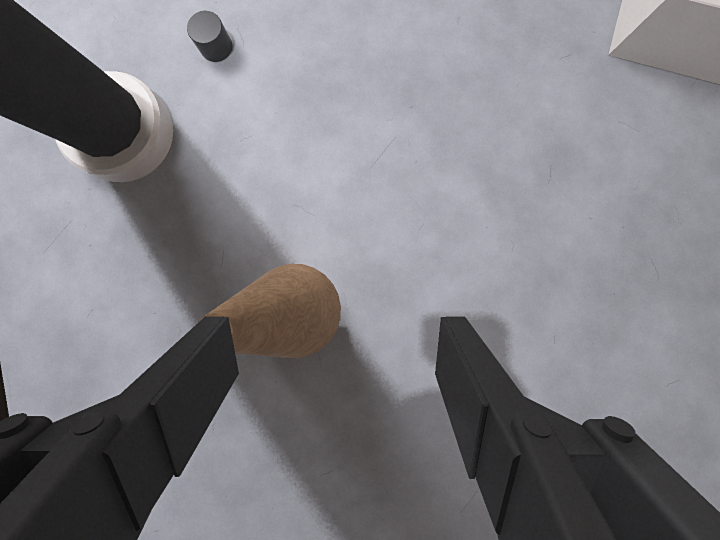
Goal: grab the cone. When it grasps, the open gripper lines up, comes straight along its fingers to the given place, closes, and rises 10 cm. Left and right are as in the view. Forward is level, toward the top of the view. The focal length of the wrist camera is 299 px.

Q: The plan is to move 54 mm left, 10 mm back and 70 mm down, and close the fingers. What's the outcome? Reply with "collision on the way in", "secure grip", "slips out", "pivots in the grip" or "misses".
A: secure grip

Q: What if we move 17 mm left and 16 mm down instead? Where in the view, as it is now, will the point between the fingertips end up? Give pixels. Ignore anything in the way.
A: [297, 338]

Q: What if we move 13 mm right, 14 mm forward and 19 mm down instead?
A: [370, 302]

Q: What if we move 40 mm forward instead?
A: [336, 232]

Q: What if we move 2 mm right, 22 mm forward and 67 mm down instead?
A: [349, 287]

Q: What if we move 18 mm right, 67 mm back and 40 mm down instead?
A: [382, 476]

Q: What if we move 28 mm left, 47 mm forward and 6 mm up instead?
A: [253, 208]
